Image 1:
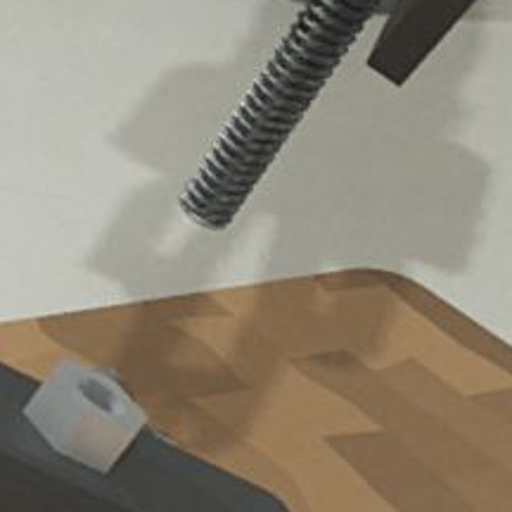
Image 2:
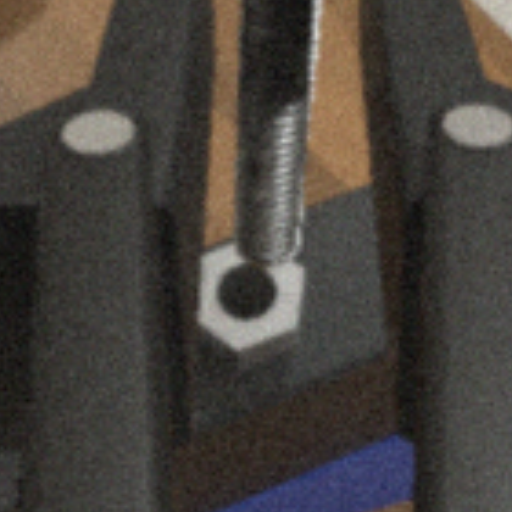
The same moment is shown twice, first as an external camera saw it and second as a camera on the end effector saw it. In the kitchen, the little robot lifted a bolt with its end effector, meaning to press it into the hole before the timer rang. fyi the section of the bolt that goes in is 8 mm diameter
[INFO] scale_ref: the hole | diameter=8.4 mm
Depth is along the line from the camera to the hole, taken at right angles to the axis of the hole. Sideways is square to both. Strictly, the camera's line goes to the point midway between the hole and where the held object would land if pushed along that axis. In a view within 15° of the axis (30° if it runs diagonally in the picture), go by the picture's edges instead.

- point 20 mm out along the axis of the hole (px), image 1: (185, 281)
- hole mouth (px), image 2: (246, 291)
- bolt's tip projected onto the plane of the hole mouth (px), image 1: (87, 368)
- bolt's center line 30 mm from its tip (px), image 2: (275, 67)
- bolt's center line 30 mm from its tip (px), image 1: (331, 20)
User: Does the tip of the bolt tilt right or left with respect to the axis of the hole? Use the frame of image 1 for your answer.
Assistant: right
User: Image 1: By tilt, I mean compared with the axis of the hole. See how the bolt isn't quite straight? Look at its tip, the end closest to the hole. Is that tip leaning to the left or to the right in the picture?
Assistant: Right
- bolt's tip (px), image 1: (201, 213)
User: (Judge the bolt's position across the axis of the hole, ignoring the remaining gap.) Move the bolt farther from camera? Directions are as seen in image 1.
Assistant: No
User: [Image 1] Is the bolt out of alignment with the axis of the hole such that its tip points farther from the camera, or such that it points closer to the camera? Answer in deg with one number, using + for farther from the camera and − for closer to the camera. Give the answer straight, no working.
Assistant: 10
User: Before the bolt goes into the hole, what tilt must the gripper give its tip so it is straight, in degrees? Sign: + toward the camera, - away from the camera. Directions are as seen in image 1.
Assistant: +10°
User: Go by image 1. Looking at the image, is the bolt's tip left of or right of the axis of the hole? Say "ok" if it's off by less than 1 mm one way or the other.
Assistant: left
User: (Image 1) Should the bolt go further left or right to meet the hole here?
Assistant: right
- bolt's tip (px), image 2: (265, 242)
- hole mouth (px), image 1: (100, 395)
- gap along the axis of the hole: 27 mm
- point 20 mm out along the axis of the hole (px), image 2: (241, 224)
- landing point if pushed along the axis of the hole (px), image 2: (270, 333)
